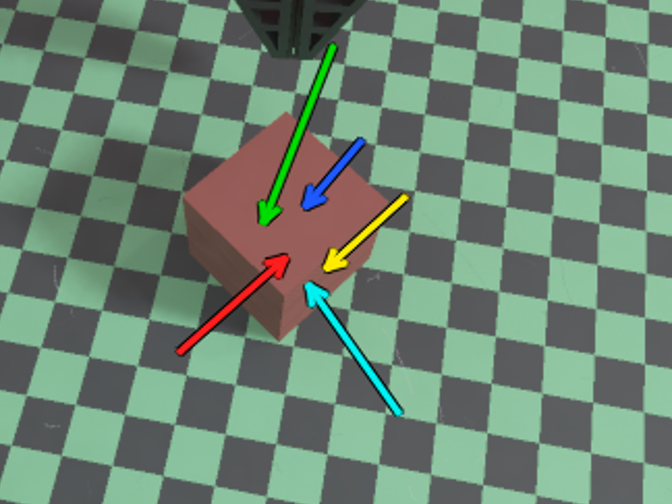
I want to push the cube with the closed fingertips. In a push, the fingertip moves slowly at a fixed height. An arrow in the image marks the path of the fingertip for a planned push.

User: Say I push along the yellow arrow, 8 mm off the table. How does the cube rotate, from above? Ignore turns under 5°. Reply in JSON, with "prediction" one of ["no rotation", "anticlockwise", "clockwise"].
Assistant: {"prediction": "clockwise"}
